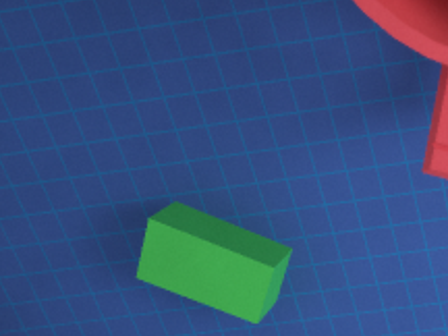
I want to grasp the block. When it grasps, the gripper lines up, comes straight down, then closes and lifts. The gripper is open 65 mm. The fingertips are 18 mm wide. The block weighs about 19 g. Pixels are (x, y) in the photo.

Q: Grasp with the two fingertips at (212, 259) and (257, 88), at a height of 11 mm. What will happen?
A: A finger hits the block on the way in.
